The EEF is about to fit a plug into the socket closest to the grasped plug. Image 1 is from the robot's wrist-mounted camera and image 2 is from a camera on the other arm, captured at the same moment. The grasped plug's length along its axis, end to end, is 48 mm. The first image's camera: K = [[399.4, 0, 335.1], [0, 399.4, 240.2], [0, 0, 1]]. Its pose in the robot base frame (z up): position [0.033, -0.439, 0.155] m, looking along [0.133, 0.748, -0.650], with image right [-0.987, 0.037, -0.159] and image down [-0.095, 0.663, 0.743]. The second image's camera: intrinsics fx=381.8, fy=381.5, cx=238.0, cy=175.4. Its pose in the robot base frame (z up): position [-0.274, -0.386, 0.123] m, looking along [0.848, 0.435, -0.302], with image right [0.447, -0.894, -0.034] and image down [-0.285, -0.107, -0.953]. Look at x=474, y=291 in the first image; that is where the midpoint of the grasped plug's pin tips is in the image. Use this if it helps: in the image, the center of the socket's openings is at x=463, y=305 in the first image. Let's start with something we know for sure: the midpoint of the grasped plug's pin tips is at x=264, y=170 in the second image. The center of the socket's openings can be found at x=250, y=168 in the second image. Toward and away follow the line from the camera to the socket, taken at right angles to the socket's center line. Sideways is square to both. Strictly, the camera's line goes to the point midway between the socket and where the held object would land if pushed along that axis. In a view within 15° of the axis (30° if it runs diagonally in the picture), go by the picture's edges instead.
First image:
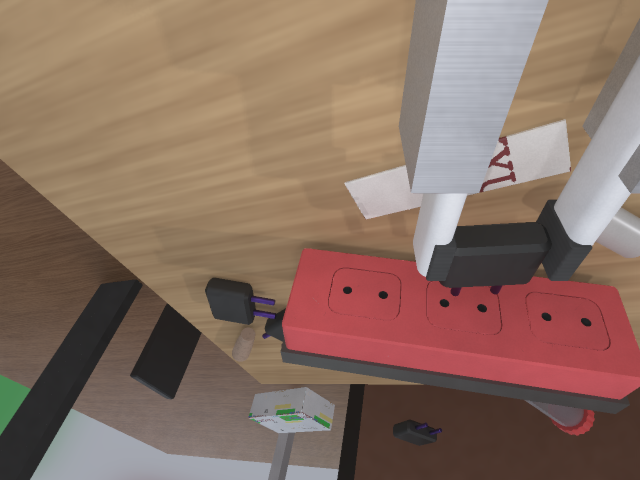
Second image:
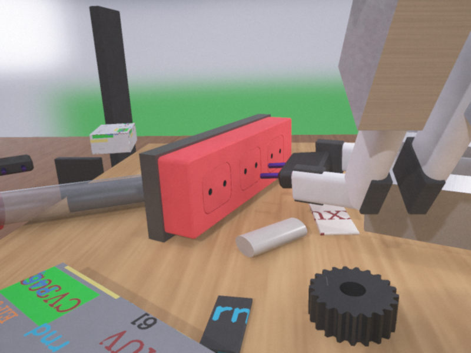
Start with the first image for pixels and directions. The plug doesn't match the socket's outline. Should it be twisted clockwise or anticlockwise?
clockwise
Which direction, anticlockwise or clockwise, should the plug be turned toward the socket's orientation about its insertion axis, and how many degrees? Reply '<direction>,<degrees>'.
clockwise,9
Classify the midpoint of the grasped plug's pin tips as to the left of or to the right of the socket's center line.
right
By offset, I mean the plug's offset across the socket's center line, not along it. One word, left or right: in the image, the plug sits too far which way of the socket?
right
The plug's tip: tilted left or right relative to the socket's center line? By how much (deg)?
1 degree right
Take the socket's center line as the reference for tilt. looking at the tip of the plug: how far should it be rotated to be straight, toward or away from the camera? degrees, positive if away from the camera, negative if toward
-8°
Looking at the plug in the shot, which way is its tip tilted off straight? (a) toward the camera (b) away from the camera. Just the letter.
b
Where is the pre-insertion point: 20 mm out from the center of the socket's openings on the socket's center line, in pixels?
x=473, y=283
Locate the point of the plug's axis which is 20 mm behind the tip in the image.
x=483, y=271
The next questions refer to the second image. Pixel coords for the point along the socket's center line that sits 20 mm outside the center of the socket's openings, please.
x=273, y=171
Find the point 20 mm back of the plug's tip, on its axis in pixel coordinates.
x=289, y=169
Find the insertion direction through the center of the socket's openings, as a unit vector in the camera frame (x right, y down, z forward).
[-0.88, -0.12, 0.47]
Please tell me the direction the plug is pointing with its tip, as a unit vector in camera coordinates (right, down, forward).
[-0.90, 0.02, 0.44]
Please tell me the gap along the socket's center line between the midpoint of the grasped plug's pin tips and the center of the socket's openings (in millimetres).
13.3
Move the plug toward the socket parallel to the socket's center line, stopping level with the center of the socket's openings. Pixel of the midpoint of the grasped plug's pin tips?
x=249, y=168
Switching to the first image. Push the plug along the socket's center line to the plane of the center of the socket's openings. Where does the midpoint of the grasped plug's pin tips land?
x=467, y=306
